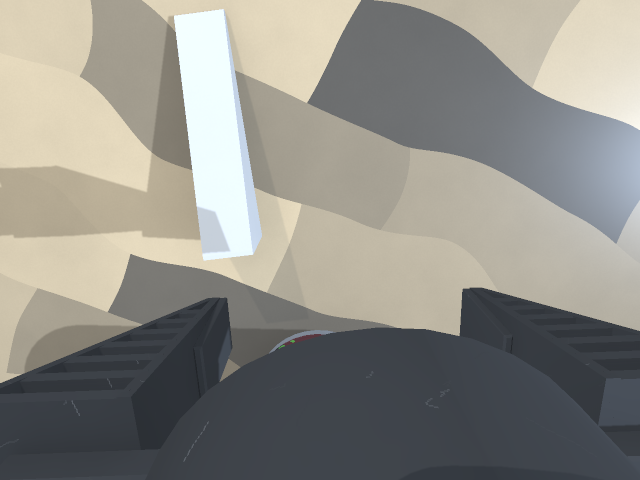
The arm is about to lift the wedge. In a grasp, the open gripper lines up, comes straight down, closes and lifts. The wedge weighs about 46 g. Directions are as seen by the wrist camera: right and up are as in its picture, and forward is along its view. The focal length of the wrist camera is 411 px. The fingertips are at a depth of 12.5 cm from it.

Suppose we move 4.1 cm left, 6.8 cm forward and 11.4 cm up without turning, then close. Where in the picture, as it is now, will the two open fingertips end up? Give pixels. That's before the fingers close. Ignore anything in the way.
(175, 50) and (324, 44)

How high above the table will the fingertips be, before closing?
1.0 cm

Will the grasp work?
No.
